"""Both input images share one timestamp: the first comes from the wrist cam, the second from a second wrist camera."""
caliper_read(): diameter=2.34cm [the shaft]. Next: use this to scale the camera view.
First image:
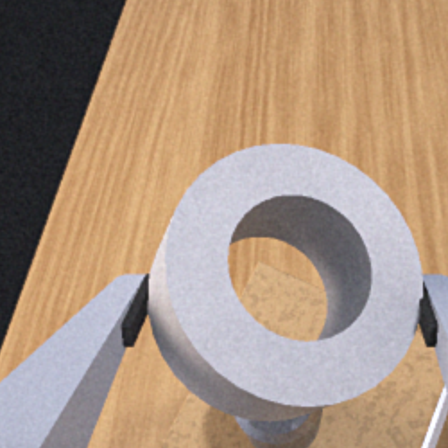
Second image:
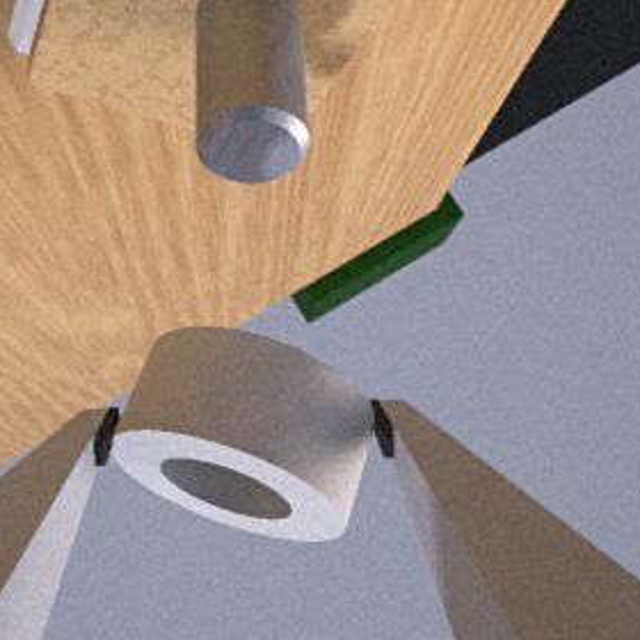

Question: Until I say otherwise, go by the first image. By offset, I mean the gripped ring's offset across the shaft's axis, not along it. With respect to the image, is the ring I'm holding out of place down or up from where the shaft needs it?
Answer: up

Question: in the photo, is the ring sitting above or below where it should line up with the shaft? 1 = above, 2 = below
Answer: 1

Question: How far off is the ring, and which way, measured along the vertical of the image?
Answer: 8 mm toward the top

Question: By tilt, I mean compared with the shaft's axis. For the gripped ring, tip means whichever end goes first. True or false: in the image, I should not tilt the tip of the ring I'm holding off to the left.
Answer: True

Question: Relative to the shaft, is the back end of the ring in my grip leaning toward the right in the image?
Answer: Yes
